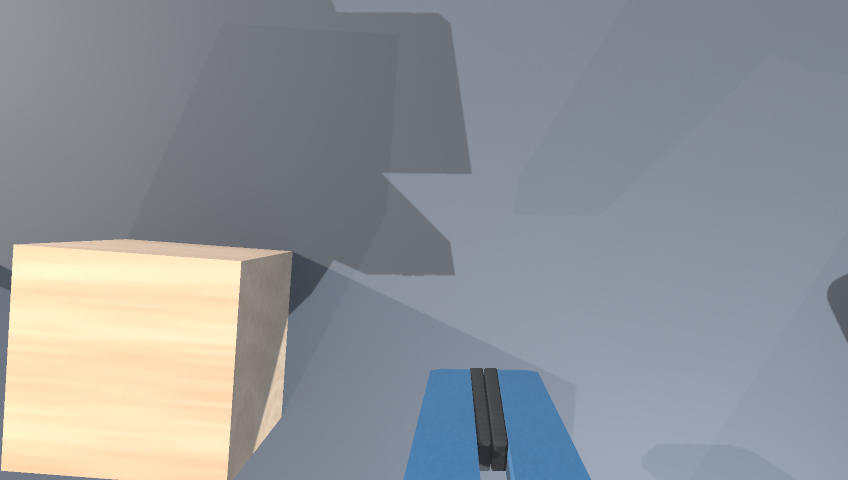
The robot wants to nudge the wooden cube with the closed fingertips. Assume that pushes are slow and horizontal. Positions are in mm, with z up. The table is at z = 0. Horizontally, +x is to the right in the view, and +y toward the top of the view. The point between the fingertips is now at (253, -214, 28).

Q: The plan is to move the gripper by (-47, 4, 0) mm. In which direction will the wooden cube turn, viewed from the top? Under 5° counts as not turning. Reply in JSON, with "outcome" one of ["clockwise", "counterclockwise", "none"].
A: {"outcome": "none"}

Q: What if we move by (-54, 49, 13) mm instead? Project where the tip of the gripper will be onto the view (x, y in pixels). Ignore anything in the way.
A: (161, 104)

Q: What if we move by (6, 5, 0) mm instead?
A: (517, 354)
